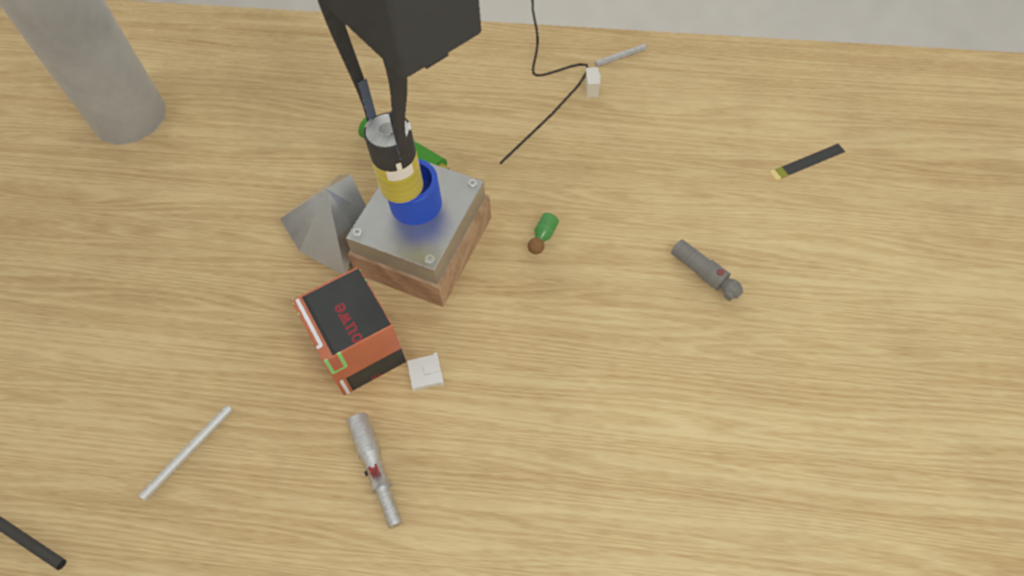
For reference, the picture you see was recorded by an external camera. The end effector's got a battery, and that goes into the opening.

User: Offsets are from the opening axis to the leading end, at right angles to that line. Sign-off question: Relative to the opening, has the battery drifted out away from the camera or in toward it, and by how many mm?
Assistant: In toward the camera, 3 mm
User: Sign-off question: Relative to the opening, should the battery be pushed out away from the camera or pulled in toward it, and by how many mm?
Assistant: Out away from the camera, 3 mm
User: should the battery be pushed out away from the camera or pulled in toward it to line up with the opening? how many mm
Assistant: pushed out away from the camera, 3 mm
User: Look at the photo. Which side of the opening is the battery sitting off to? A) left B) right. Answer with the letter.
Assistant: A
